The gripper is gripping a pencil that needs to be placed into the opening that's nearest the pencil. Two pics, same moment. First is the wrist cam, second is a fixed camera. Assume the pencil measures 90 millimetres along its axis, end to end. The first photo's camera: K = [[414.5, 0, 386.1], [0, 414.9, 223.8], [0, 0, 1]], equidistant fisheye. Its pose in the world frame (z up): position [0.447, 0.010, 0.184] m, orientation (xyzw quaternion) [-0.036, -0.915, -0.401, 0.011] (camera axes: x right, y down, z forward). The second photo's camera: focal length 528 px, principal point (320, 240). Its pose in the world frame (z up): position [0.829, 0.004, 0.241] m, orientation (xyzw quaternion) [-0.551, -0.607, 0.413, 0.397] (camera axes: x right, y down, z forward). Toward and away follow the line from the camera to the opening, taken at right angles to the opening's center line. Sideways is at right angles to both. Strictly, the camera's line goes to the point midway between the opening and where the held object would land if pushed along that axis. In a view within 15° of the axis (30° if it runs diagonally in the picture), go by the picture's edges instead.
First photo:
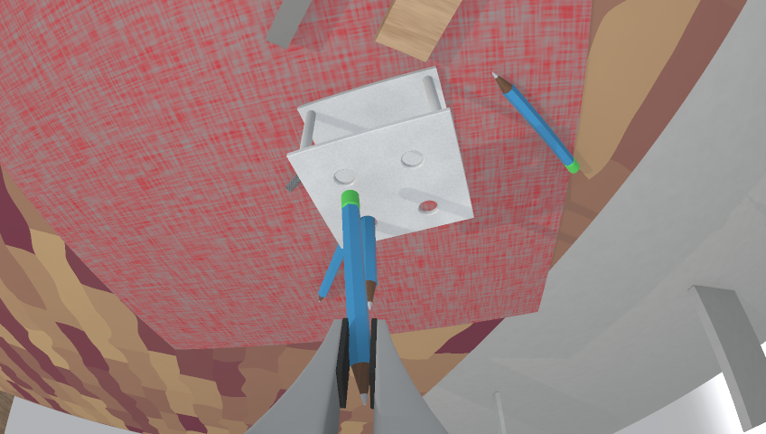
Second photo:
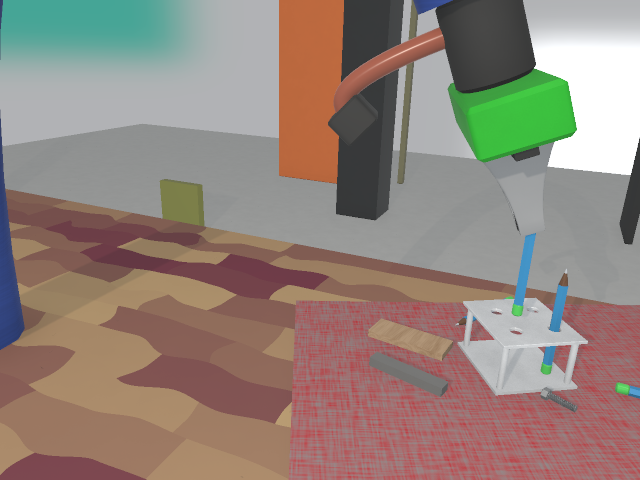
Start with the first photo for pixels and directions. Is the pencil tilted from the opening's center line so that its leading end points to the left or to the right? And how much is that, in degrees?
Left, 3 degrees

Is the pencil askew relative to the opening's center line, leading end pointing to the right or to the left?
Left
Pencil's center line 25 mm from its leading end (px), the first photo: (352, 239)

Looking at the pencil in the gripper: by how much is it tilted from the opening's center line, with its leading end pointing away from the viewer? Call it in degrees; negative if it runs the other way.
-1
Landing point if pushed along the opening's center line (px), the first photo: (350, 175)
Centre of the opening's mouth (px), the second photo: (516, 330)
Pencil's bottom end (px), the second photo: (516, 314)
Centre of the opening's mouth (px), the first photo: (345, 178)
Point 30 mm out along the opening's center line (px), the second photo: (522, 295)
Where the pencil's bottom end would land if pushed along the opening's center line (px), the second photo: (514, 329)
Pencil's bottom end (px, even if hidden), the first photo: (349, 194)
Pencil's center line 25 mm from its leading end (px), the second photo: (522, 284)

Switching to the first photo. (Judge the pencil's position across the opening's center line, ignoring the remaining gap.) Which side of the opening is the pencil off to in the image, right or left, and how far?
Right, 2.3 mm

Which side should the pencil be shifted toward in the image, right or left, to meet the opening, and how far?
Left, 2.3 mm

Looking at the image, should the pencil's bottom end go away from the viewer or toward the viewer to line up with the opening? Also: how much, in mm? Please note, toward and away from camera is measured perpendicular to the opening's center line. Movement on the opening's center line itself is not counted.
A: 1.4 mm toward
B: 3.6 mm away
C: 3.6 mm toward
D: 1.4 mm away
D

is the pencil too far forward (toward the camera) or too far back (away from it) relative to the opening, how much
too far forward, 1.4 mm
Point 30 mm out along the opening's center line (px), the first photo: (343, 227)

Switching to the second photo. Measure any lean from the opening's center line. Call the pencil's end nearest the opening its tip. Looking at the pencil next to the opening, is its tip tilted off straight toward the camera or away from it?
Its tip is tilted off toward the camera.

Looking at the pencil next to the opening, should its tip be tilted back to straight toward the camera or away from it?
Its tip should be tilted back away from the camera.
